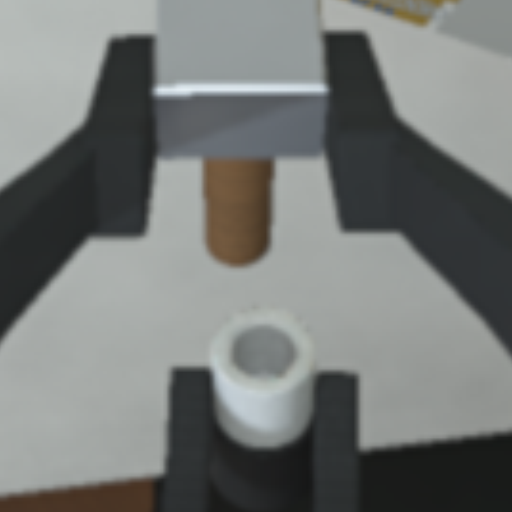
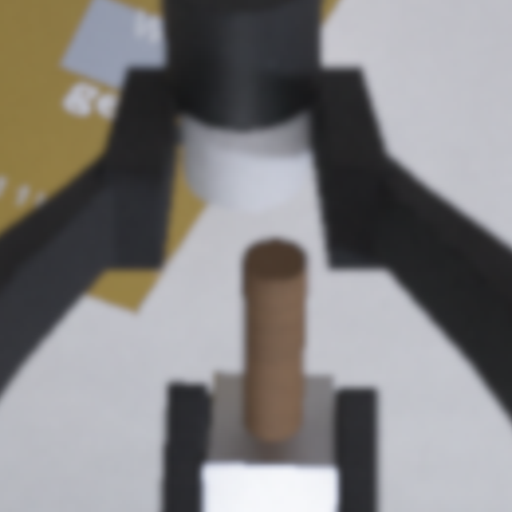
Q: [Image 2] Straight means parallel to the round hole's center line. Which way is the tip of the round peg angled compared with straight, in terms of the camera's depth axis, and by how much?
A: Away from the camera, 7.2°

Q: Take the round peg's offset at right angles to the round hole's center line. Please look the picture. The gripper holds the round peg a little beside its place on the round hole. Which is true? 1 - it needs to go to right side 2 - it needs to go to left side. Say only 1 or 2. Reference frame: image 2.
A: 2

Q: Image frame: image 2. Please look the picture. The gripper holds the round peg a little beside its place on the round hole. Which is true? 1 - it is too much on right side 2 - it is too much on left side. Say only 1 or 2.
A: 1

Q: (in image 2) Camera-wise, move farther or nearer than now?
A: Nearer

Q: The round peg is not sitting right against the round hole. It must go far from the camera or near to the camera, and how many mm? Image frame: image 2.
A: Near to the camera, by 4 mm.

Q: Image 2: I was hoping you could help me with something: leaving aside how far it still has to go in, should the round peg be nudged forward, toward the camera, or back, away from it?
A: forward
